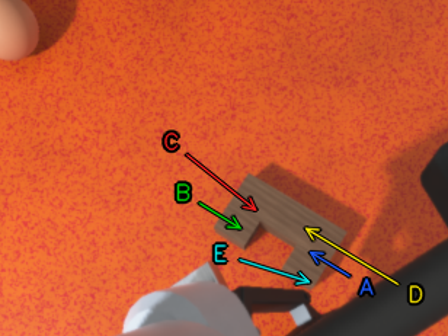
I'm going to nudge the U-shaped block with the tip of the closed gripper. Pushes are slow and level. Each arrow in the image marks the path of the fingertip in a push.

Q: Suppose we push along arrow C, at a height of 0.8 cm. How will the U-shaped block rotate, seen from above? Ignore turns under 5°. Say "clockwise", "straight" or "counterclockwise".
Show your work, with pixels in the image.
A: The push goes from (186, 154) to (255, 209).
In the image, it goes mostly right.
The center of mass is at (281, 229).
The push's line passes through the center of mass.
Pushing right, through the center of mass, slides it with almost no turn.
Answer: straight
